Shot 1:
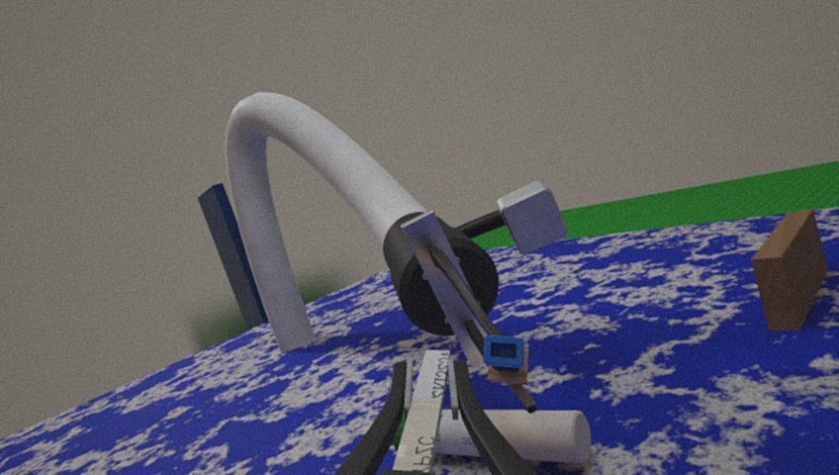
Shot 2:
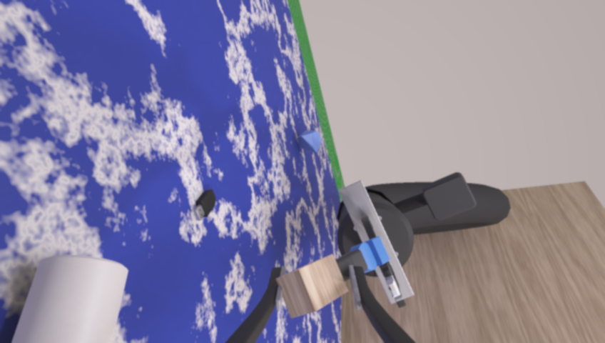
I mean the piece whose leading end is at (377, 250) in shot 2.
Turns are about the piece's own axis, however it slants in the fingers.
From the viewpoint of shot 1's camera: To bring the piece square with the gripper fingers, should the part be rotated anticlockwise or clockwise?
anticlockwise
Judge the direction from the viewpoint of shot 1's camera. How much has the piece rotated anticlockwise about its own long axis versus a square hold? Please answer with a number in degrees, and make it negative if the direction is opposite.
-28
